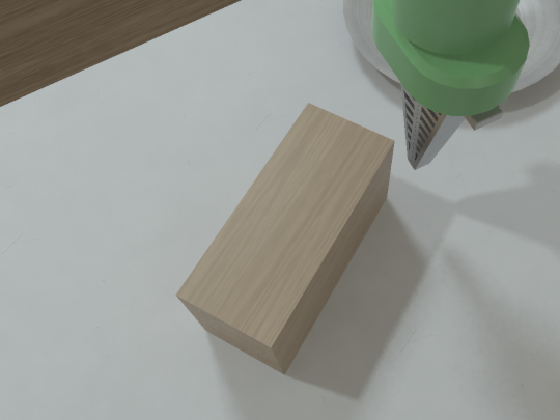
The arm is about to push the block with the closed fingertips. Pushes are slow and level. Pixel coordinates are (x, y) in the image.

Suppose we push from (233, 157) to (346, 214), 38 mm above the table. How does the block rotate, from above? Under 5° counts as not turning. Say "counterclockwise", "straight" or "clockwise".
clockwise
